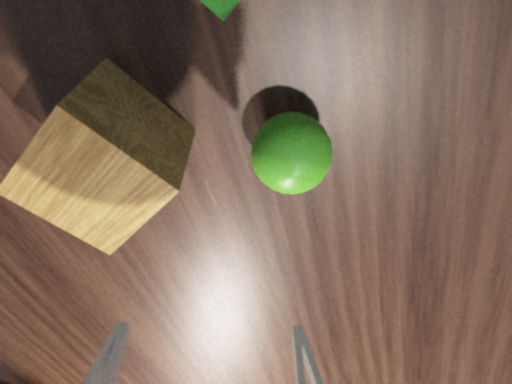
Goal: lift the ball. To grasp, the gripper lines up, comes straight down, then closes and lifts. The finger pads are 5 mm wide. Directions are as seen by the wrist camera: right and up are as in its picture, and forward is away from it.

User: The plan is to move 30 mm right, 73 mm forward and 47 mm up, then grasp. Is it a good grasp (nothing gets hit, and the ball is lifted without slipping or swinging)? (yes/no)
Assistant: no

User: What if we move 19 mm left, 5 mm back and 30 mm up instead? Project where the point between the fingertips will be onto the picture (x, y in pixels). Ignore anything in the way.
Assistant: [150, 239]

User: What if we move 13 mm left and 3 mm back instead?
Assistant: [171, 331]

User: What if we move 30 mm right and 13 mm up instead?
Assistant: [300, 287]

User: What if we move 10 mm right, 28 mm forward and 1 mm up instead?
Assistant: [242, 300]

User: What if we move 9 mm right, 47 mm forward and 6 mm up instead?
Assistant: [244, 276]

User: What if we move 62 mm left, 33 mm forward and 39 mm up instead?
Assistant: [74, 206]

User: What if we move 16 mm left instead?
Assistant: [162, 328]
